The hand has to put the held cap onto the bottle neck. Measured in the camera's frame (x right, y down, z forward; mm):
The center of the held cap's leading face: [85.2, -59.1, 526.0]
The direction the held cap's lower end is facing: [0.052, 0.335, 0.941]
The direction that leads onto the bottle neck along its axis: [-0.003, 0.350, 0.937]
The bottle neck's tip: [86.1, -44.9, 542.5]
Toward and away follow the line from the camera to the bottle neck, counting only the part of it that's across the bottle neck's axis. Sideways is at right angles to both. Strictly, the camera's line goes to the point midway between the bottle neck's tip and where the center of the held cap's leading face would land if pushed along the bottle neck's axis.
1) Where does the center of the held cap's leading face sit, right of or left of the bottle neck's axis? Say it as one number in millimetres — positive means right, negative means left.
-3.5

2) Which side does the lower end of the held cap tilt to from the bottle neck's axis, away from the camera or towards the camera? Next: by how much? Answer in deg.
2° away

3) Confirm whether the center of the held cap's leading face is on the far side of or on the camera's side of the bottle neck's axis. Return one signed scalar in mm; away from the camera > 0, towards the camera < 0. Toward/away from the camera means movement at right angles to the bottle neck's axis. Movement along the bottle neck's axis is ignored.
6.7

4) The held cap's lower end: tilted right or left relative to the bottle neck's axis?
Right
